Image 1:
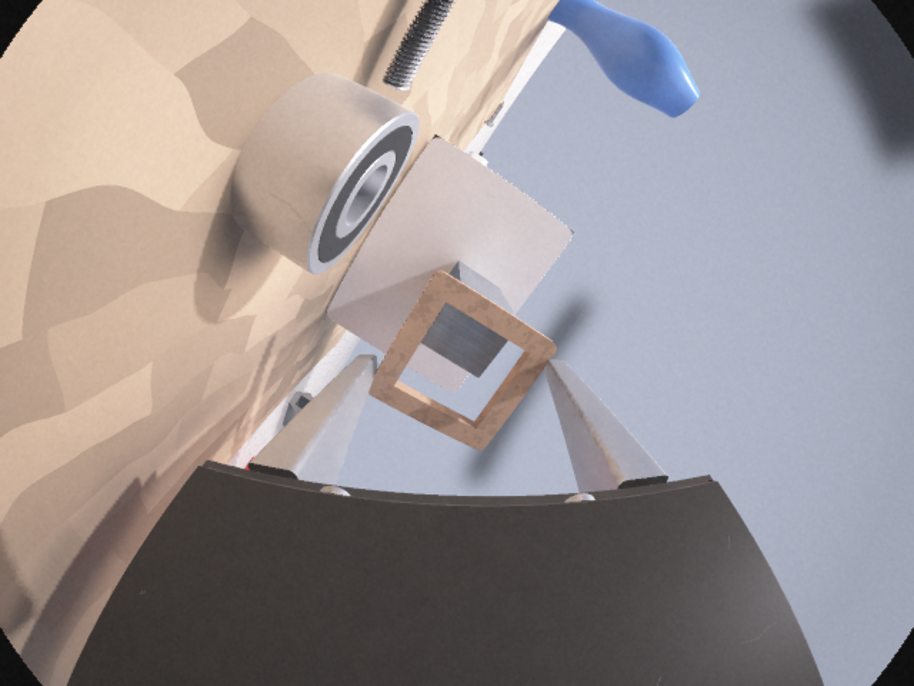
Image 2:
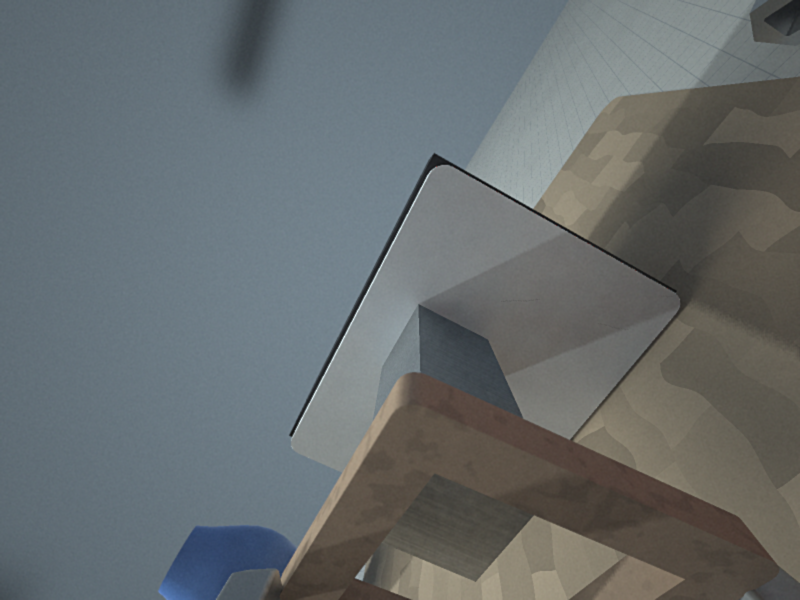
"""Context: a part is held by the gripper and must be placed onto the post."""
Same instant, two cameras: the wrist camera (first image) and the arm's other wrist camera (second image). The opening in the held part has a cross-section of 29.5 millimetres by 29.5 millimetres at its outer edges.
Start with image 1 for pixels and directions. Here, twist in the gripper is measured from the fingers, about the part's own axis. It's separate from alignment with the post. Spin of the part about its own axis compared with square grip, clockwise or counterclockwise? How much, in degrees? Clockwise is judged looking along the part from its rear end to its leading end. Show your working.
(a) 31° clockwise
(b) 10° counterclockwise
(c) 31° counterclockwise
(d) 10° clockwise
Across its leading end, its midline runs from [400, 329] to [515, 395]
Square in the fingers, that would run from [391, 364] to [528, 363]
So it's rolled about 31° clockwise
Final answer: a
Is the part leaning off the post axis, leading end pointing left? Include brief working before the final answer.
Leading end at [460, 364]
10 mm back along its center line: [463, 376]
If it were straight, that would be at [461, 379]
The difference has a component of 2.4 px right
At about 3.57 px/mm, that's 2.4 / 3.57 = 0.7 mm
Its rear end leans asin(0.7 / 10) = 4° that way, so its leading end points left
Final answer: Yes
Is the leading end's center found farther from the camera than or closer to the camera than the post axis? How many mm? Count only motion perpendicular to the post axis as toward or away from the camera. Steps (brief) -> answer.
Image 1: leading end at [460, 364], post at [470, 333]
Image 2: leading end at [482, 553], post at [451, 511]
Let g be the gap along the axis, d the offset away from image 1's camera, and s the offset to the right in image 1
s ≈ -3.8 mm
In image 1 it looks 9.1 mm out along the axis: 0.35 g + 0.94 d + 0.05 s = 9.1
In image 2 it looks 4.9 mm out along the axis: 0.75 g - 0.66 d + 0.05 s = 4.9
Solving: g = 11.7 mm, d = 5.5 mm
Final answer: 5.5 mm farther
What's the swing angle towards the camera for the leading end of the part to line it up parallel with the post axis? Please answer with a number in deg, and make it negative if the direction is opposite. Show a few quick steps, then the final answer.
Leading end at [460, 364]
10 mm back along its center line: [463, 376]
If it were straight, that would be at [461, 379]
The difference has a component of 2.6 px closer to the camera
At about 3.15 px/mm, that's 2.6 / 3.15 = 0.8 mm
Its rear end leans asin(0.8 / 10) = 5° that way, so its leading end points farther from the camera
Final answer: +5
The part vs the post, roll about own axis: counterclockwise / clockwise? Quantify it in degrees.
2° counterclockwise
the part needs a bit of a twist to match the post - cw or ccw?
cw
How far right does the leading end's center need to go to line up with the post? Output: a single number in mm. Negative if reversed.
+3.8
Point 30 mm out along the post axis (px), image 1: [475, 374]
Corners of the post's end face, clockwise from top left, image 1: [460, 283], [520, 324], [478, 378], [420, 342]
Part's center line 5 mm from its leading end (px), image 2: [487, 597]
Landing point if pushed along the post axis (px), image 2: [469, 482]
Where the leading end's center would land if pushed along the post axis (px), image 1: [460, 349]
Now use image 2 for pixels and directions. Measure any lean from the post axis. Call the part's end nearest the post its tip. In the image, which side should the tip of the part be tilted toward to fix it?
Left
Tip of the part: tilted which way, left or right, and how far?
4° to the right
